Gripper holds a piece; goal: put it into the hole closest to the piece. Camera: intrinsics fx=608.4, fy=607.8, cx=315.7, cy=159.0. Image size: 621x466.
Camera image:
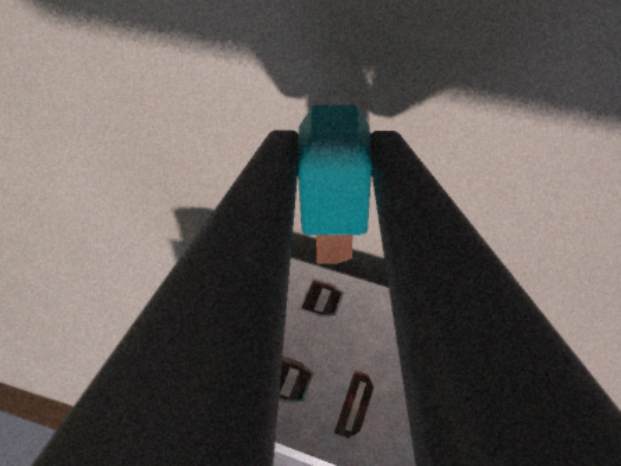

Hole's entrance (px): [322, 298]
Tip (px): [334, 248]
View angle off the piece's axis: 36 degrees
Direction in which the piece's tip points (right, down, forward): [0.02, 0.69, 0.72]
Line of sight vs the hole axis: 31 degrees
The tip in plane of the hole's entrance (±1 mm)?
No
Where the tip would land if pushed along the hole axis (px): [332, 310]
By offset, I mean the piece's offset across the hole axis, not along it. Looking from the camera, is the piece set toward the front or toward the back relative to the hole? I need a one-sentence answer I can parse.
It is set toward the front.
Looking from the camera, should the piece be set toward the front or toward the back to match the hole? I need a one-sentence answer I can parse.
It should be set toward the back.
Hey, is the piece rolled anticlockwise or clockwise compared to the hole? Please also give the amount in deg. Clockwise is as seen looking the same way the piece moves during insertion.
Anticlockwise, 19 degrees
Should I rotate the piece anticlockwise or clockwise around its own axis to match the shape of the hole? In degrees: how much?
Clockwise, 19 degrees
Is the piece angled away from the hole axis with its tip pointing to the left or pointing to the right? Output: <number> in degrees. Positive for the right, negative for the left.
1
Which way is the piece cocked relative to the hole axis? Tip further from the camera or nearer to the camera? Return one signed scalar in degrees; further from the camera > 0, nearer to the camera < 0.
0
